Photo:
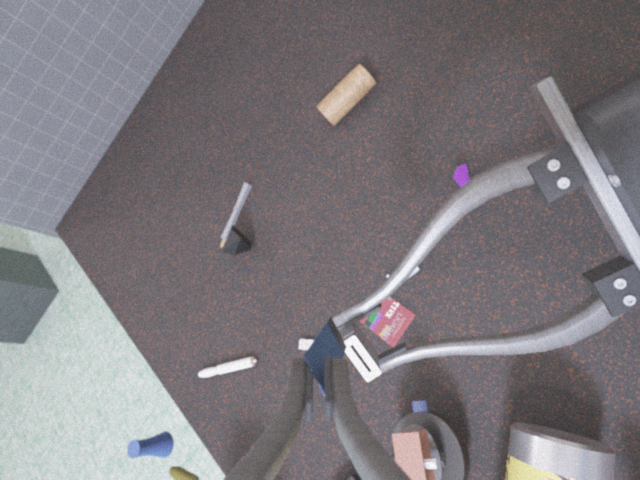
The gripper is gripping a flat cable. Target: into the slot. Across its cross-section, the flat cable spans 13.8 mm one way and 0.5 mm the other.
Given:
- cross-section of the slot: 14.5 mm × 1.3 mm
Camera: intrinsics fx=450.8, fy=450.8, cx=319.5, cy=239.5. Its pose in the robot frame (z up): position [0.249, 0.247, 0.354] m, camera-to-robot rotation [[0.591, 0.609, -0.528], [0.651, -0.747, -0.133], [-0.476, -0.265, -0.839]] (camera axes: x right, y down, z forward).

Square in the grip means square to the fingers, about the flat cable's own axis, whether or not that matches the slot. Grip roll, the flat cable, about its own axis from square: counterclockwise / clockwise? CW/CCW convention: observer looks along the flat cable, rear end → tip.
counterclockwise

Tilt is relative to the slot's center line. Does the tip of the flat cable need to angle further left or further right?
Further left

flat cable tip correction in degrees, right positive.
-7

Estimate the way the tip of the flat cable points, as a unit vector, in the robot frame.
[-0.44, 0.02, -0.90]

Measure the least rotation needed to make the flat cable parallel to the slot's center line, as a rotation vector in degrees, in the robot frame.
[-1, 9, 1]

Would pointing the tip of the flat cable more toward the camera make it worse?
No

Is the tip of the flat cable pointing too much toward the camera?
No

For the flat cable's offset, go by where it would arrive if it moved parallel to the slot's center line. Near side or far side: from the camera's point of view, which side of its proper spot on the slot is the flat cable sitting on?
Near side

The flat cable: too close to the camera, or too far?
Too close

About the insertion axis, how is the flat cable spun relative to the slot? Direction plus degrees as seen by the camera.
CW 7°

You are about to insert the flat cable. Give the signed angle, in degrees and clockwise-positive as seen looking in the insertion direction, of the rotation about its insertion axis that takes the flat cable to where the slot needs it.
-7°

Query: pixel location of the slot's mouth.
(361, 358)

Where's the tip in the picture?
(338, 332)

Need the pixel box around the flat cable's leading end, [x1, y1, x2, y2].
[330, 316, 347, 347]

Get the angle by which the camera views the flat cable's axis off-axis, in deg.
16

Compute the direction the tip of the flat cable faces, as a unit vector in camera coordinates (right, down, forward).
[0.18, -0.05, 0.98]

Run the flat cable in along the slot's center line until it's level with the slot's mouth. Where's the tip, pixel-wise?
(339, 322)

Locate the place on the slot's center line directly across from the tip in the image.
(362, 370)

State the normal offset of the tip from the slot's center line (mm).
19
